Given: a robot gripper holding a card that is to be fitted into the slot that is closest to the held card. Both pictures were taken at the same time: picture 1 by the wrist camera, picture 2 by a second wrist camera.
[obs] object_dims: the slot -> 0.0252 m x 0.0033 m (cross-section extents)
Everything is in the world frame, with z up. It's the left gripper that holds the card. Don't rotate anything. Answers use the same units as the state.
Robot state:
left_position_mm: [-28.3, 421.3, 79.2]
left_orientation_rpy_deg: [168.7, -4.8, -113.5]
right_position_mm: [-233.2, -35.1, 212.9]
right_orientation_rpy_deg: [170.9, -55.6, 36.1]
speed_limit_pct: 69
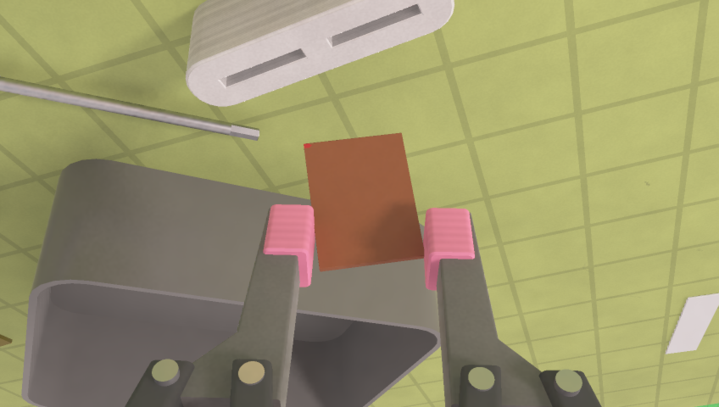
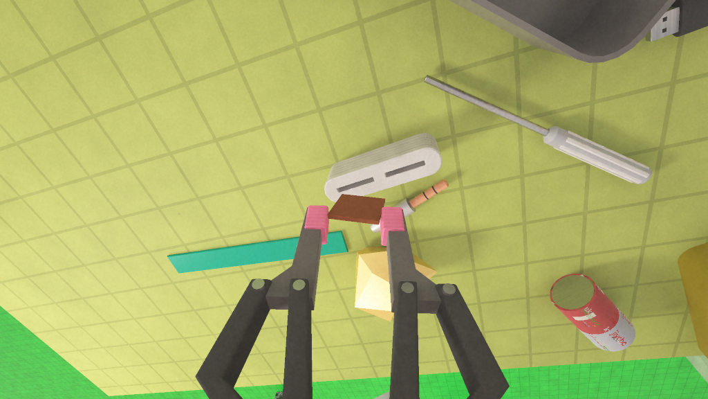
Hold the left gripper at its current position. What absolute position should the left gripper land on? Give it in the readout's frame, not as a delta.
[-28.3, 421.3, 79.2]
